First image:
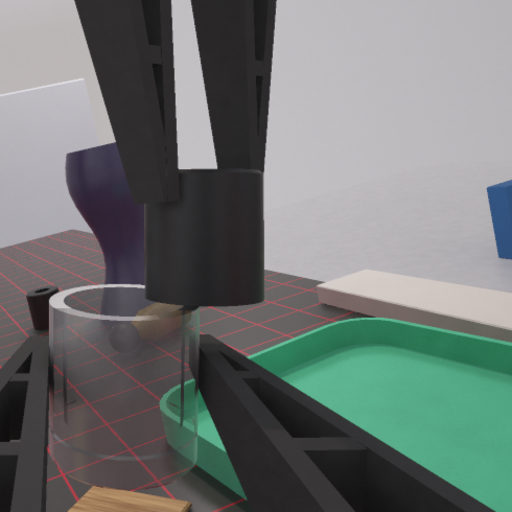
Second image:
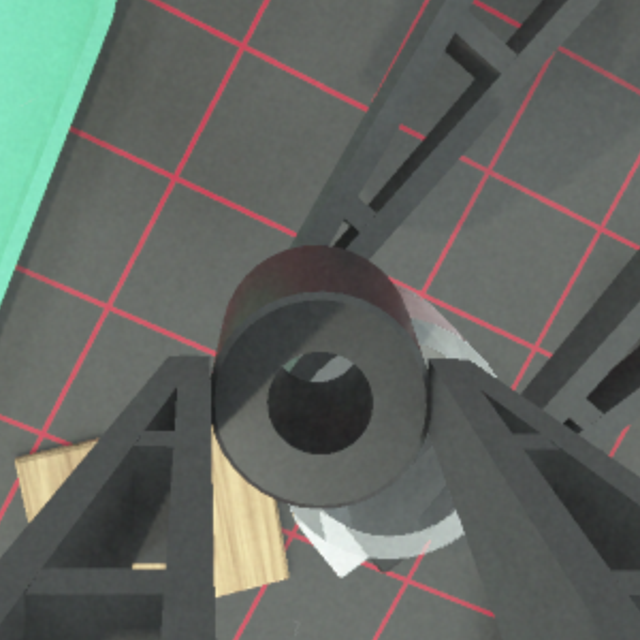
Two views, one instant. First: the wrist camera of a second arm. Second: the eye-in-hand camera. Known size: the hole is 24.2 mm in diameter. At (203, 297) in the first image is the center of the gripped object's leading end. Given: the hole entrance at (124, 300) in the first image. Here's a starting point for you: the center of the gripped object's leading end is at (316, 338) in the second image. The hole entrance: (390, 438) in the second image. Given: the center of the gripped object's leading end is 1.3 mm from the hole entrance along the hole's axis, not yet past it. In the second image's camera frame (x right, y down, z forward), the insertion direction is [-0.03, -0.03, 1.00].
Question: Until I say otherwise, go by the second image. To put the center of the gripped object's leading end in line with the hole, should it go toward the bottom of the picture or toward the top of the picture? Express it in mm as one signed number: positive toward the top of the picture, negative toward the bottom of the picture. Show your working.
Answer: Leading end at (316, 338), hole at (390, 438)
Gap along the axis ≈ 1.3 mm
Pushed straight in, it lands at (315, 336)
Its miss has a component of 102.4 px toward the top of the picture
Scale that way ≈ 8.16 px/mm
Offset = 102.4 / 8.16 = 12.5 mm
=> -12.5
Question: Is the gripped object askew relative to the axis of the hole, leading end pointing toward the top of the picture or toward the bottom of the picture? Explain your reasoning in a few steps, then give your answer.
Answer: Leading end at (316, 338)
20 mm back along its center line: (319, 389)
If it were straight, that would be at (331, 375)
The difference has a component of 14.0 px toward the bottom of the picture
At about 9.46 px/mm, that's 14.0 / 9.46 = 1.5 mm
Its rear end leans asin(1.5 / 20) = 4° that way, so its leading end points toward the top of the picture
=> Up
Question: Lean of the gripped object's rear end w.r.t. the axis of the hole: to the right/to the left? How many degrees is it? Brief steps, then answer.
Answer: Leading end at (316, 338)
20 mm back along its center line: (319, 389)
If it were straight, that would be at (331, 375)
The difference has a component of 11.8 px to the left
At about 9.51 px/mm, that's 11.8 / 9.51 = 1.2 mm
Its rear end leans asin(1.2 / 20) = 3° that way, so its leading end points to the right
=> Left, 3°
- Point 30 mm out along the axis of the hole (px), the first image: (125, 149)
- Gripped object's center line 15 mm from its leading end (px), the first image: (203, 220)
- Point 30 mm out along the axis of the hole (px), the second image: (431, 521)
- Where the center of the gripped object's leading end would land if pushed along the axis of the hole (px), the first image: (203, 303)
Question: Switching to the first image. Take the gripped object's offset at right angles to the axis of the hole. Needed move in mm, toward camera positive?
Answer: -0.7 mm
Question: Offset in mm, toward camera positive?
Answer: 0.7 mm
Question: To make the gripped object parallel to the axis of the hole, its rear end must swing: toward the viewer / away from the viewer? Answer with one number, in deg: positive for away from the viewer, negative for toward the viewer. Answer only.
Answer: -5
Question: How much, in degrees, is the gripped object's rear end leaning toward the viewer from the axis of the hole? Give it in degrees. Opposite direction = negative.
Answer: -5
